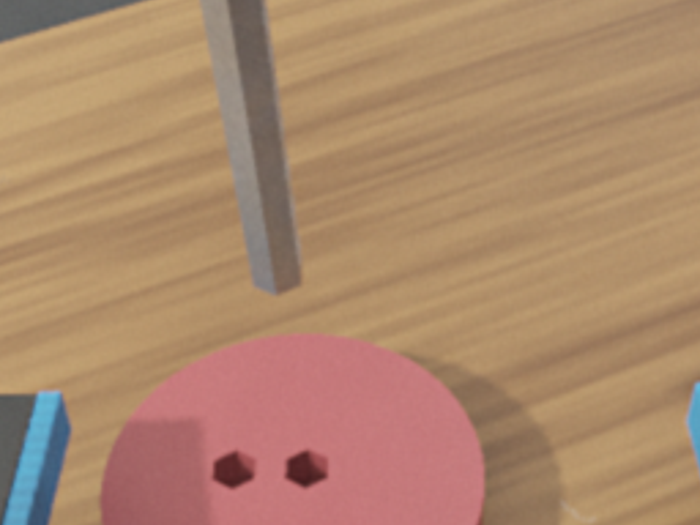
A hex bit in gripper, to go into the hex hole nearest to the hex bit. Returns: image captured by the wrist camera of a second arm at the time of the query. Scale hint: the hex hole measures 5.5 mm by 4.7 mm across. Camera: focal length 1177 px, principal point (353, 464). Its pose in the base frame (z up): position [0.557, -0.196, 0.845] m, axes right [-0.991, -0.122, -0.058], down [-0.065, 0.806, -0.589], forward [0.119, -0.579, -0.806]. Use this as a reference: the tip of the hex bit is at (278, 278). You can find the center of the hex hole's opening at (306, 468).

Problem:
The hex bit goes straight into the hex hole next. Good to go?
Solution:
Yes. It's lined up and straight, so push it straight in.
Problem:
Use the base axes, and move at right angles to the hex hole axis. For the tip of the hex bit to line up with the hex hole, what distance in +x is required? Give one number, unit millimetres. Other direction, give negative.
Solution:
0.1
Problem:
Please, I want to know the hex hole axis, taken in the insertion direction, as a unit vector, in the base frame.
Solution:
[0.00, 0.00, -1.00]
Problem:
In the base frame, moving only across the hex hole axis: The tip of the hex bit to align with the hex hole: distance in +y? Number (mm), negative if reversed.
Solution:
0.1
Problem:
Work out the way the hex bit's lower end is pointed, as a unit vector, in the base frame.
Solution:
[-0.01, 0.00, -1.00]
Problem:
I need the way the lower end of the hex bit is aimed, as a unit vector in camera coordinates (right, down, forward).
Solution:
[0.07, 0.59, 0.80]
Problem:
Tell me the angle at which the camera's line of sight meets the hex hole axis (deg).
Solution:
36
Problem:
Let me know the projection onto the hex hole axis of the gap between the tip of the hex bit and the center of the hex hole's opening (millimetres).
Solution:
29.1
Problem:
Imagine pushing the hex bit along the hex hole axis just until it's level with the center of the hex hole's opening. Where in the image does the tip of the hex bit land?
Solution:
(307, 467)
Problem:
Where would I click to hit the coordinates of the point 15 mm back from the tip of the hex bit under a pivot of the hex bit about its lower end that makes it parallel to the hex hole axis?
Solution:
(258, 144)
